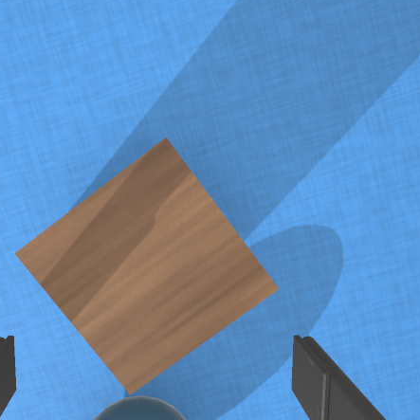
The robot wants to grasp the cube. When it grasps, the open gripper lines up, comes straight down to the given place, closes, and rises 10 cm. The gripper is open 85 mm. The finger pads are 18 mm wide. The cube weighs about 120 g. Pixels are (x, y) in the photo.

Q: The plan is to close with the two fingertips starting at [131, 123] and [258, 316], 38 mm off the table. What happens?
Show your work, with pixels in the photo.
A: Way in: clear.
The fingers overlap it by 21 mm from their tips.
Width at the pads: 59 mm
Once gripped, the pads press on it head-on.
Weight: about 120 g
Center of mass: [148, 249], 24 mm horizontally from the middle of where it's gripped
The pads can hold that.
Answer: It's held firmly, and lifts cleanly.
